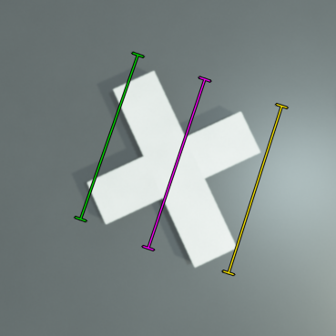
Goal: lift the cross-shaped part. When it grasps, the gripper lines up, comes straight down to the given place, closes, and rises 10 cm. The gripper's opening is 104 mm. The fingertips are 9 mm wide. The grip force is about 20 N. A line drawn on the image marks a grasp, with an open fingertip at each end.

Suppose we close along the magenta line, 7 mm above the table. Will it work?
Yes.
